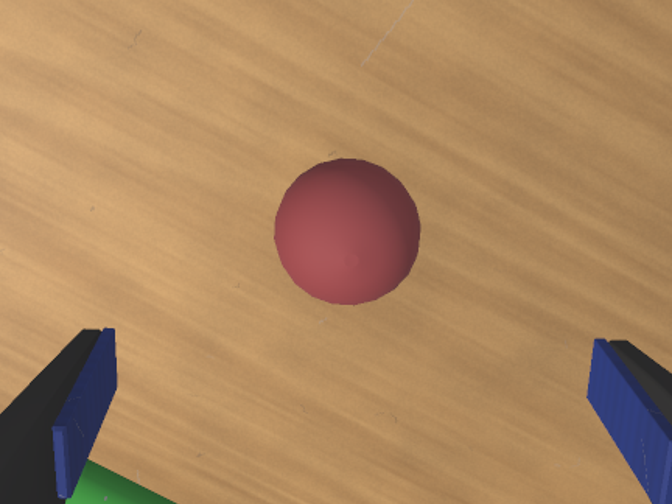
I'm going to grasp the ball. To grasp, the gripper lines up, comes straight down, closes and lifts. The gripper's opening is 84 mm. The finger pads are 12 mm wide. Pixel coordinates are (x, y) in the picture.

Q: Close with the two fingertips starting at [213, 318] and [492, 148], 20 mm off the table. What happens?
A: It's held firmly, and lifts cleanly.
